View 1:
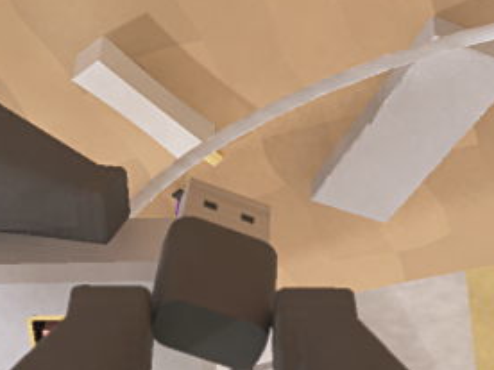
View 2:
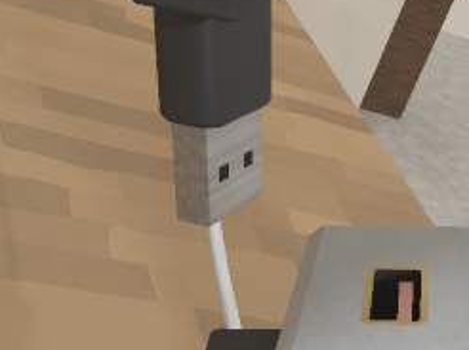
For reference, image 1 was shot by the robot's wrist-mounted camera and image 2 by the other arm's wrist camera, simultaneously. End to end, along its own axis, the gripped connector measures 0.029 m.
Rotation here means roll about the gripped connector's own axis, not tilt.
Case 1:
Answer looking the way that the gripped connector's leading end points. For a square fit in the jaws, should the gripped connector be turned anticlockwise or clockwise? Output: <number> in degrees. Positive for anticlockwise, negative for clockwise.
+19.9
